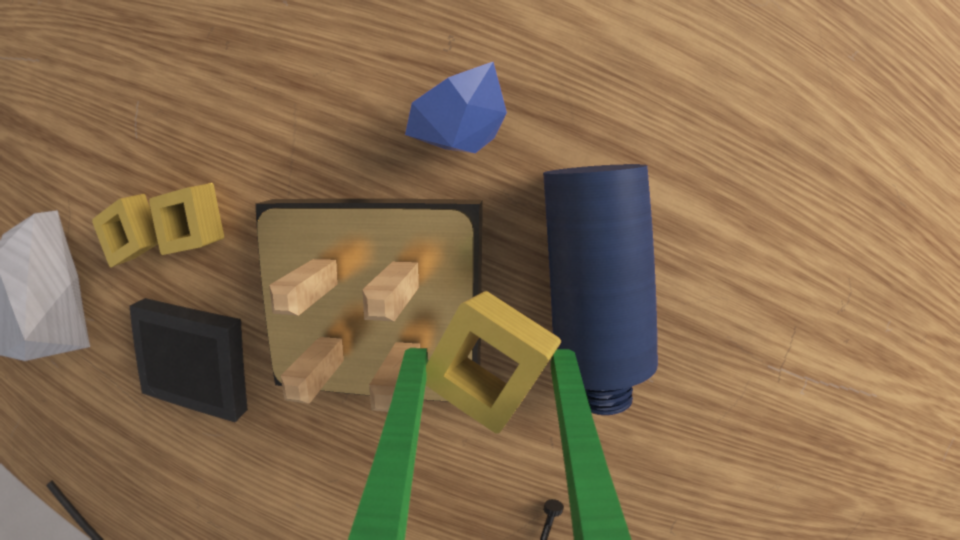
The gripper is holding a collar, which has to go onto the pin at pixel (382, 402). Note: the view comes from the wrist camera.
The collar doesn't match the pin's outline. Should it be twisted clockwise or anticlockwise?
anticlockwise
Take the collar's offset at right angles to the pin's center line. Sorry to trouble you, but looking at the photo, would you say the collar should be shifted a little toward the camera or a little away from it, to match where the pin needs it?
away
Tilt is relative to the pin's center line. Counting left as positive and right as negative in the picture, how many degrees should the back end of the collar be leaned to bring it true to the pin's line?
-16°
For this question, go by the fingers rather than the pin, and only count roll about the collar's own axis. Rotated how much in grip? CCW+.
-29°
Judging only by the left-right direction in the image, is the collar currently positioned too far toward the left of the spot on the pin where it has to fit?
No
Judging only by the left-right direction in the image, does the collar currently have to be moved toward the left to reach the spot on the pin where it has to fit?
Yes
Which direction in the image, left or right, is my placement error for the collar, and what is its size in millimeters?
Right, 21.1 mm
